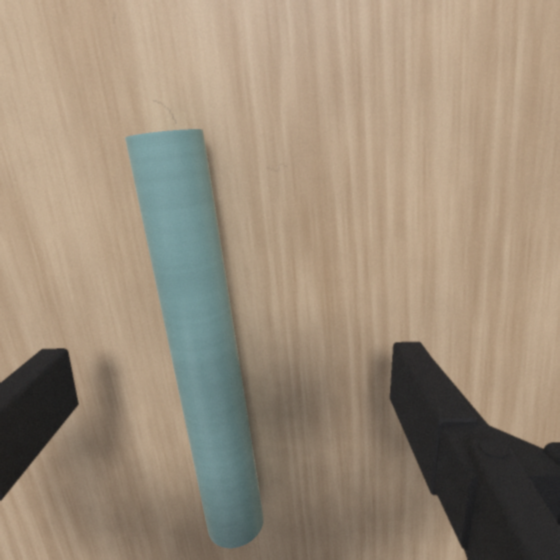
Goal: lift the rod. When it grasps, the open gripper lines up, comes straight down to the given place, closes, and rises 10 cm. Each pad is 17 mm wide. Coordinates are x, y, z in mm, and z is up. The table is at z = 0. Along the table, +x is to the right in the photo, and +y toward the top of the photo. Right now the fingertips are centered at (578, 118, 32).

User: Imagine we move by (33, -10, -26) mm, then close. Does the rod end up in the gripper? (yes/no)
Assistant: no

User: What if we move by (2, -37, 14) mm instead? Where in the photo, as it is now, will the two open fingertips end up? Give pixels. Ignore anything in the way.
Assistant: (76, 514) and (398, 509)

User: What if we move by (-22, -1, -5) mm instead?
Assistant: (13, 370) and (315, 364)
